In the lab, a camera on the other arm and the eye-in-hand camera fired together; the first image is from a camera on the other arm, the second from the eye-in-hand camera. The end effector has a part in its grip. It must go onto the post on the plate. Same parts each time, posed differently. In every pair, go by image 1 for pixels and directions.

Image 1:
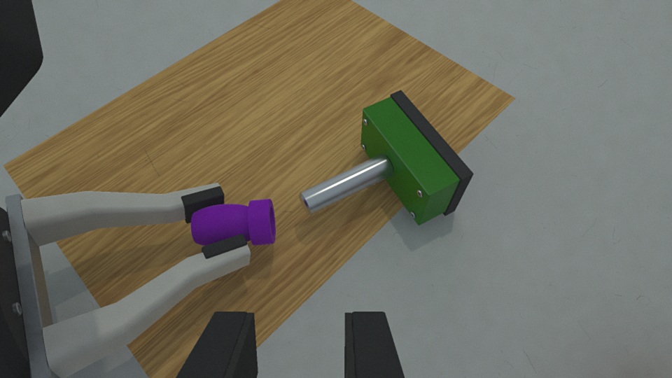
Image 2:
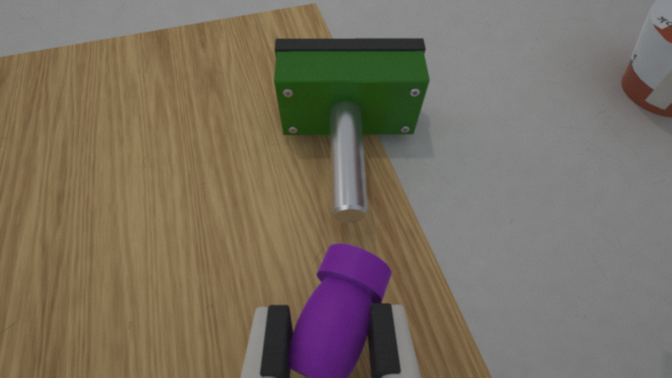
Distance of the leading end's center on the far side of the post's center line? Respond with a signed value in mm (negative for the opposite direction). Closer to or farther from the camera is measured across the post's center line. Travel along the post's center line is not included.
-4.3
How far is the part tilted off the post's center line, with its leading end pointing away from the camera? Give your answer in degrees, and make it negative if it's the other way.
-12.0
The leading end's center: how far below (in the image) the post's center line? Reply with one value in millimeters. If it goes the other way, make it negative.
+0.6
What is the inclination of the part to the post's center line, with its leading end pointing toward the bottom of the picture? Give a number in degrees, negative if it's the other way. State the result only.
+20.8
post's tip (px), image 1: [303, 204]

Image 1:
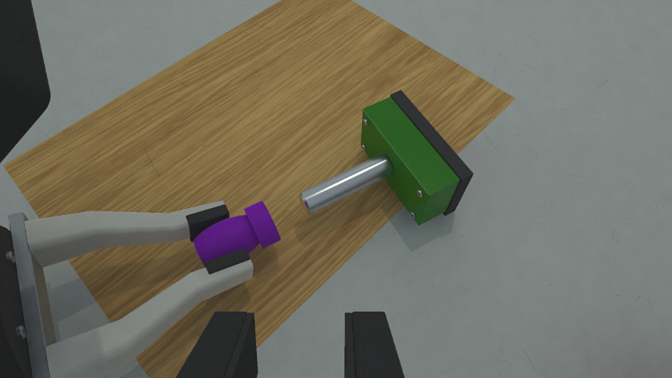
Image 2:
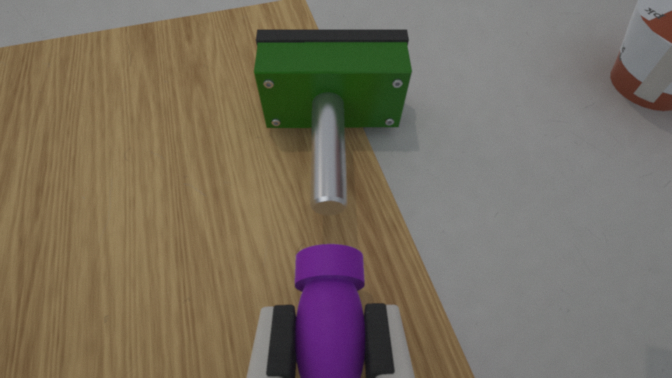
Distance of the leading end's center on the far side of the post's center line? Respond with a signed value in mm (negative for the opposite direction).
0.0
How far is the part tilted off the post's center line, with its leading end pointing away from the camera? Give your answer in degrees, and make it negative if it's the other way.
0.0
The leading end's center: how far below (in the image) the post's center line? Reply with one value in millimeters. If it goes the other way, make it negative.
0.0
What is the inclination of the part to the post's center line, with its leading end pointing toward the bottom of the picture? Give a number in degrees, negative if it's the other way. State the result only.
0.0
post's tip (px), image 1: [303, 204]

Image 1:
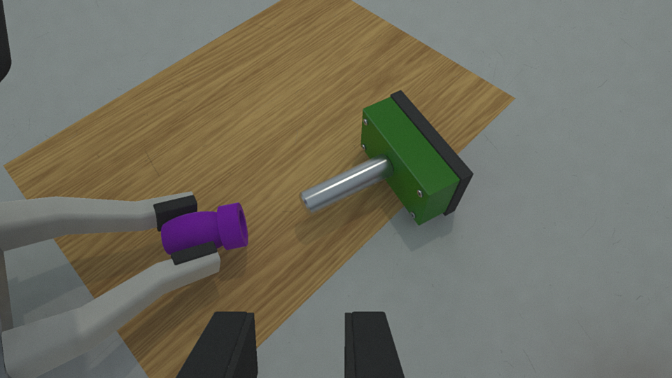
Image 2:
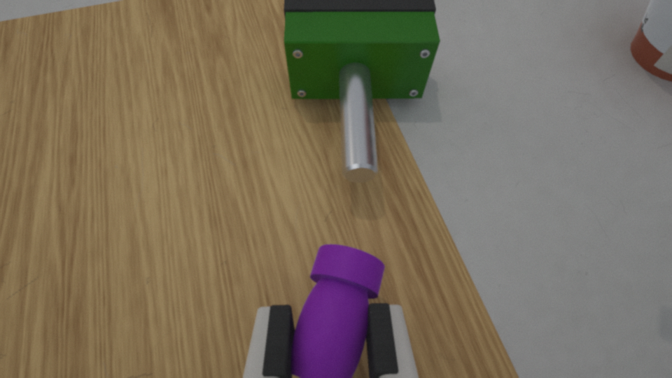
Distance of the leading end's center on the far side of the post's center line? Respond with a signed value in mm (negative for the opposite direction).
+1.2
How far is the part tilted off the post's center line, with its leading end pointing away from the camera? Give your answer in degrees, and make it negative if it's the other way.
-9.5
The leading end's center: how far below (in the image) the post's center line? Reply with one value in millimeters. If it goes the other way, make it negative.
-4.7
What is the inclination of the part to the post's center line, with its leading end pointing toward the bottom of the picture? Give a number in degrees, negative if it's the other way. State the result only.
+14.5
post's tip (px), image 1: [303, 204]
